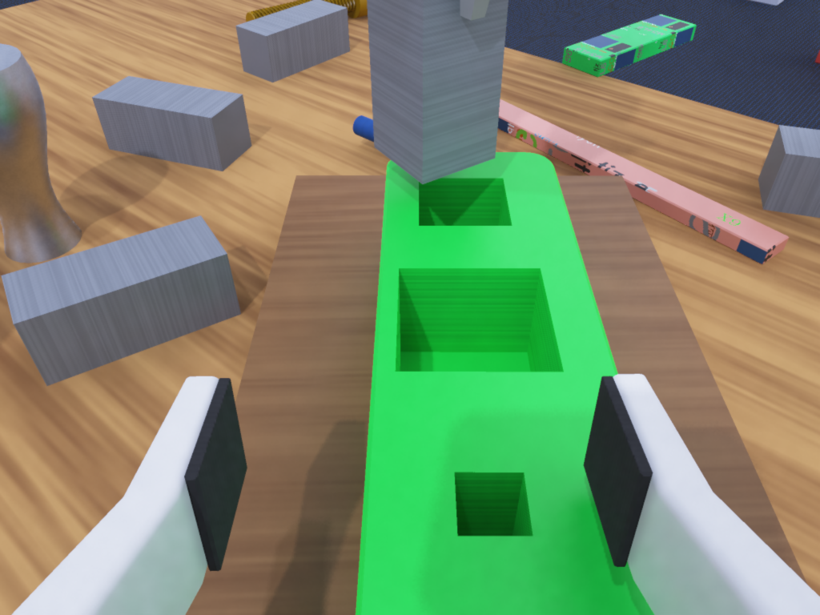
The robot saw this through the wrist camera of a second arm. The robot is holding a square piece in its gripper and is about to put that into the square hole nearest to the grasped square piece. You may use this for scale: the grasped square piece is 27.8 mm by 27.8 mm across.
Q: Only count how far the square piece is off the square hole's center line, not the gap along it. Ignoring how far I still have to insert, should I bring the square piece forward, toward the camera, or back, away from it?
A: I should bring it forward.
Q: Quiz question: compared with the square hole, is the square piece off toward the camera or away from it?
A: Away from it
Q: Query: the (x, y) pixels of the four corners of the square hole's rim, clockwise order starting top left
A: (418, 178), (503, 178), (512, 225), (418, 225)
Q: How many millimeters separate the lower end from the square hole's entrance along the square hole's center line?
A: 11.0 mm
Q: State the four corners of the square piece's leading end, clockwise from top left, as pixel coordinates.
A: (374, 147), (443, 124), (495, 158), (422, 184)
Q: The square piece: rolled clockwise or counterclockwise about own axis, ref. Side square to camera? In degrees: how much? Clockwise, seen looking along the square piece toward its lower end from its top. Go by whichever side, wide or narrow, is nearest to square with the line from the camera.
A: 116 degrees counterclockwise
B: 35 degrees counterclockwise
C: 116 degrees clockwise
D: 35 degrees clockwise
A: B
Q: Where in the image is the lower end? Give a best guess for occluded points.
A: (433, 152)
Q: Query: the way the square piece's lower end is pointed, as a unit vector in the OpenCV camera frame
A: [0.01, 0.75, 0.66]
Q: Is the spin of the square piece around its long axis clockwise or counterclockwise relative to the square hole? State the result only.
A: counterclockwise
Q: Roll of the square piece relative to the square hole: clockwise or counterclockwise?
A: counterclockwise
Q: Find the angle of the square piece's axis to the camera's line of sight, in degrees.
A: 61 degrees
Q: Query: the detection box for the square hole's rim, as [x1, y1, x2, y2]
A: [418, 178, 512, 225]
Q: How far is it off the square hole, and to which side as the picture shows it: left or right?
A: 9.9 mm to the left
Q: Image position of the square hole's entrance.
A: (463, 200)
